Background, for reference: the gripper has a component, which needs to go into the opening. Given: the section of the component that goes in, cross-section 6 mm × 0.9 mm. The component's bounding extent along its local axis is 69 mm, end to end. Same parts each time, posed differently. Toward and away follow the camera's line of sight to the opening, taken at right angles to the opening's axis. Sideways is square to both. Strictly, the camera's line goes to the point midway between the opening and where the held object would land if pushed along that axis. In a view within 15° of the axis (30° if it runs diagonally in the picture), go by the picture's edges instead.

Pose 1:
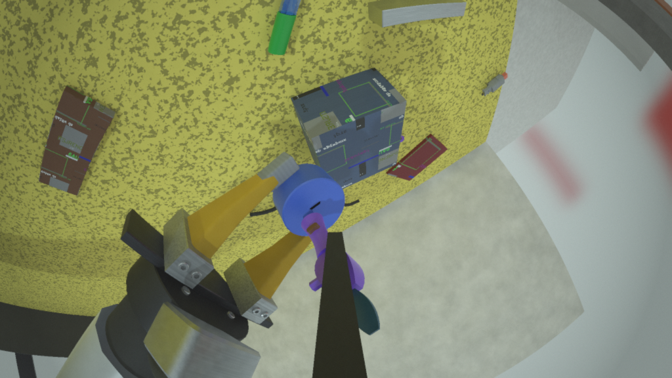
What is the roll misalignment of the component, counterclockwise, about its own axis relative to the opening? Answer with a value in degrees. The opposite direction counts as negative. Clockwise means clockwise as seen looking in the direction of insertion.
+6
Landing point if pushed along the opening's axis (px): (306, 212)

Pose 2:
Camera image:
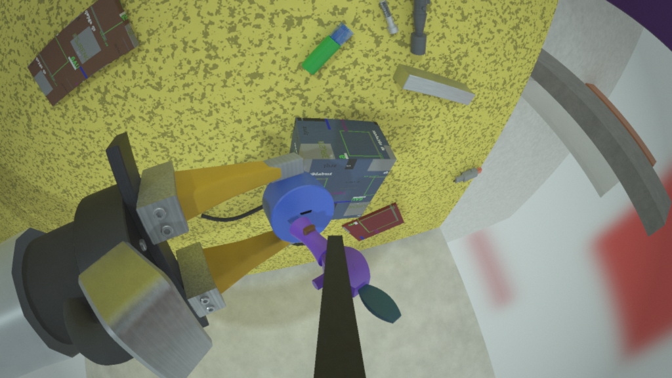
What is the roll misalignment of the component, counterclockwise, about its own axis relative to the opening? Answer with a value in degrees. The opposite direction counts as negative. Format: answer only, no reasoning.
+2
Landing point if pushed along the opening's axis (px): (290, 216)

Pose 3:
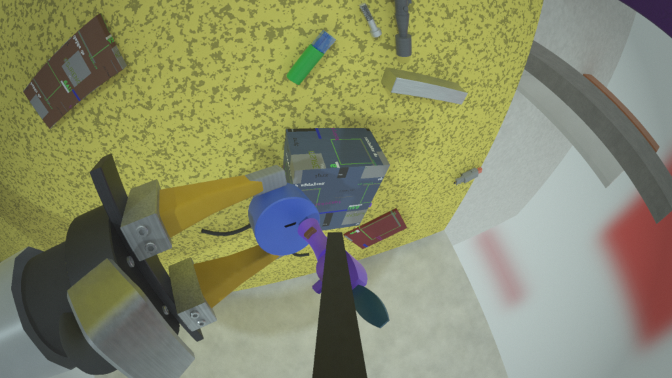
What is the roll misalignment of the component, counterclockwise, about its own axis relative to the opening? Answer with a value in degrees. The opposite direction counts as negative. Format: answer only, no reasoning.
+31
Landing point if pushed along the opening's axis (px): (302, 220)

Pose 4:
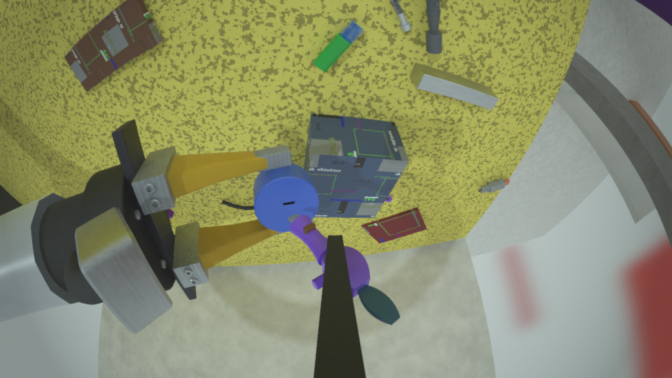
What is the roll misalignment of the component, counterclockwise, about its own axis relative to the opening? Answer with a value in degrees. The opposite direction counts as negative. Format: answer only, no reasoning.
+2
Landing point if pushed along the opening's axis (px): (288, 203)

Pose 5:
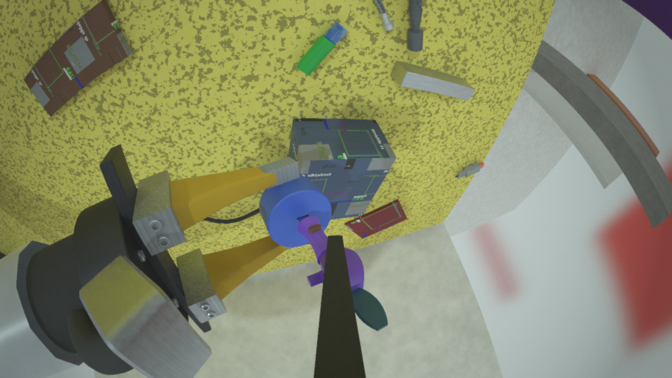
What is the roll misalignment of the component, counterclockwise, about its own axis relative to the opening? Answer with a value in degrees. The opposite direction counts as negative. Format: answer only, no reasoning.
0
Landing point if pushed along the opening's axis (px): (302, 217)

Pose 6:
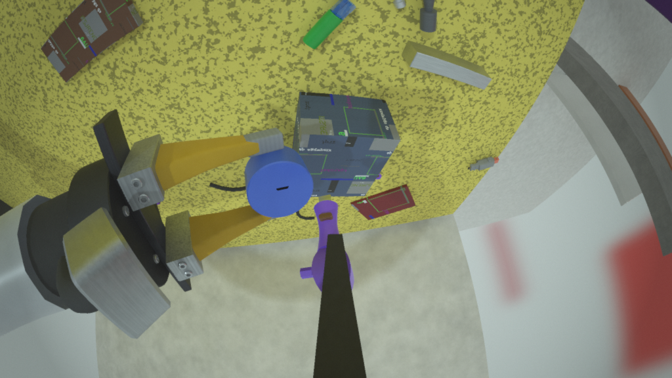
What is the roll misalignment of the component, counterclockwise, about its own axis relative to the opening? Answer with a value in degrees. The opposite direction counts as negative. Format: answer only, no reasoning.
+13
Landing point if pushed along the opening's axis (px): (317, 182)

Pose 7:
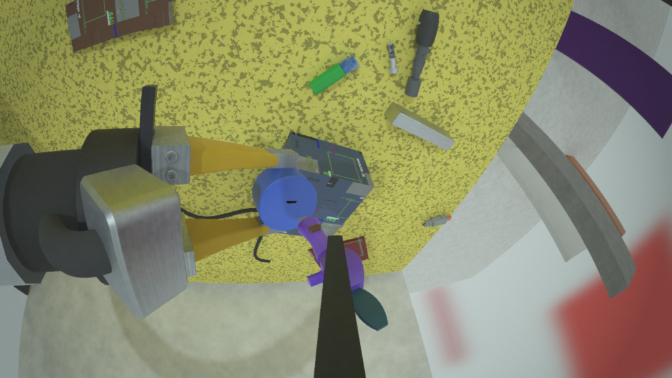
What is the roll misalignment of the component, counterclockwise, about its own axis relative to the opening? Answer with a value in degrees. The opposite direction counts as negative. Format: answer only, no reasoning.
+17
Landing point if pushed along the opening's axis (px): (291, 202)

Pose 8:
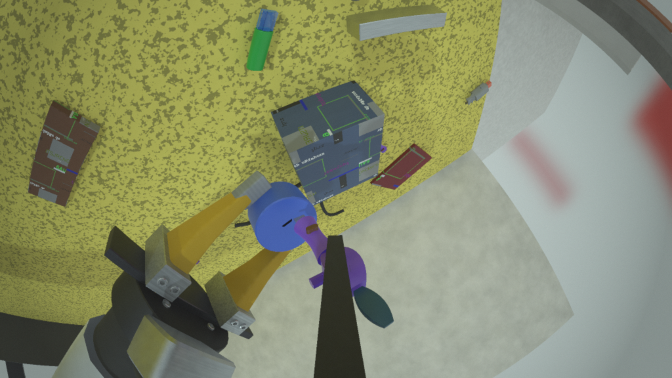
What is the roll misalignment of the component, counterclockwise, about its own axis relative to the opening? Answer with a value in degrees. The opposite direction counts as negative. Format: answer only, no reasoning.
-21
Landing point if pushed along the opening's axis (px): (294, 211)
